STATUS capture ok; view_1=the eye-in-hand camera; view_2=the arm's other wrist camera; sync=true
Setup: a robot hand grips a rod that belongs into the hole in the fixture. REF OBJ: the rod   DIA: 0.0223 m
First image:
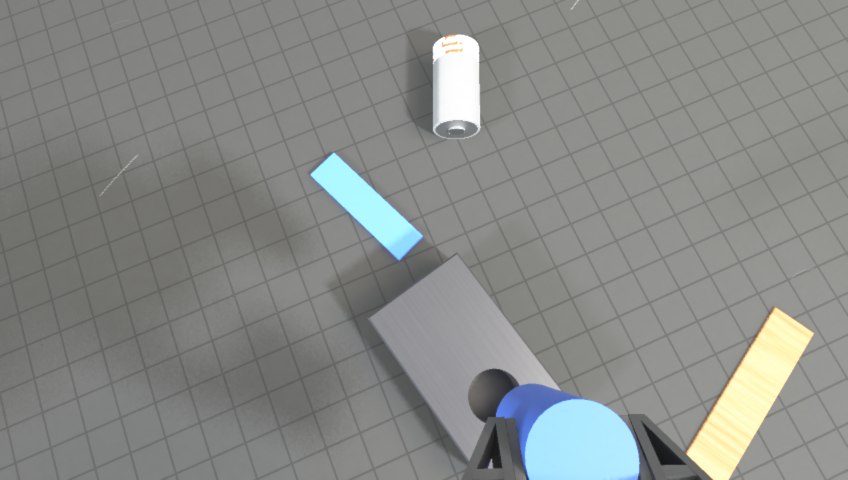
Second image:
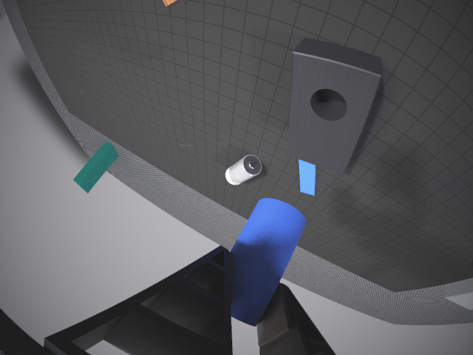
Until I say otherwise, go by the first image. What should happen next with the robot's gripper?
It's lined up and straight, so slide it straight in.

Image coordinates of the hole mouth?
(495, 396)

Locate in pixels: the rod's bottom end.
(534, 423)

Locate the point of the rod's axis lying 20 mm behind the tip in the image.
(551, 436)

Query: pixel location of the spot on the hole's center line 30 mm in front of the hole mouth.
(505, 404)

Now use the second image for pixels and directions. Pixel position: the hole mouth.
(328, 105)

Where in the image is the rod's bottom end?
(281, 214)

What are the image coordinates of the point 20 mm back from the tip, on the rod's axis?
(260, 256)

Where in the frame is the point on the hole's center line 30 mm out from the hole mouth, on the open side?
(317, 134)

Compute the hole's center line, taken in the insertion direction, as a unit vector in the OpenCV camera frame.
[0.48, -0.75, 0.46]

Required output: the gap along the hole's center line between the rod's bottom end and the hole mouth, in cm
8.23

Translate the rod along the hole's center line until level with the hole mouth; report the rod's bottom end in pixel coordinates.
(327, 104)

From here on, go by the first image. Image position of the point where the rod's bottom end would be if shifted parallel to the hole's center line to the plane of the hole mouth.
(496, 396)

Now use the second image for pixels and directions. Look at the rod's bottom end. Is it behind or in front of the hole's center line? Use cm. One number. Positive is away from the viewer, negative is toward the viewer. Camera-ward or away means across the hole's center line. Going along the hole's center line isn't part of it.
-0.01
